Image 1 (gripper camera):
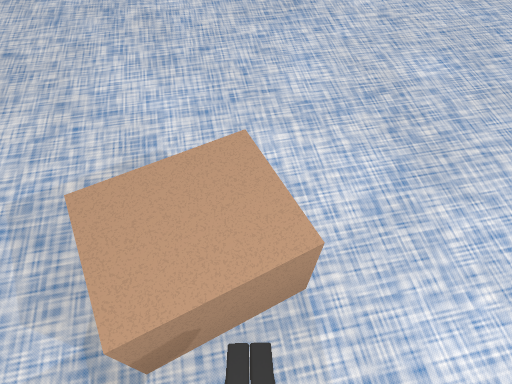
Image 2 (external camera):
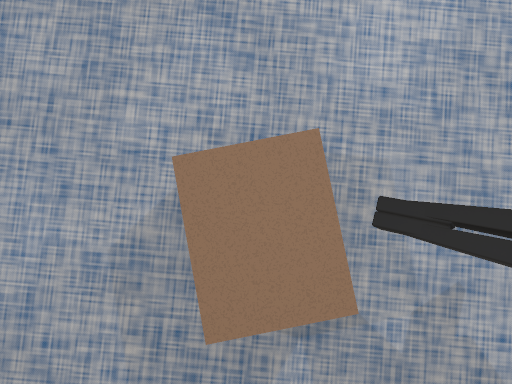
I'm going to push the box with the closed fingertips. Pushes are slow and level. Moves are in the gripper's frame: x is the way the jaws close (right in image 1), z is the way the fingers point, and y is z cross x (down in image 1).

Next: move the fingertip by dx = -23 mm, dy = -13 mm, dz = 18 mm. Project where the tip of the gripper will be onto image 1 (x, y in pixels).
(183, 288)

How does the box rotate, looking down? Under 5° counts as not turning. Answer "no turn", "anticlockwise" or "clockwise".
clockwise

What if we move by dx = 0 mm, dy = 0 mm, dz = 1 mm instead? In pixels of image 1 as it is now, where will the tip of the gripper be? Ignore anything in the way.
(249, 354)

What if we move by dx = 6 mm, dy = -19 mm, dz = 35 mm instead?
(263, 248)
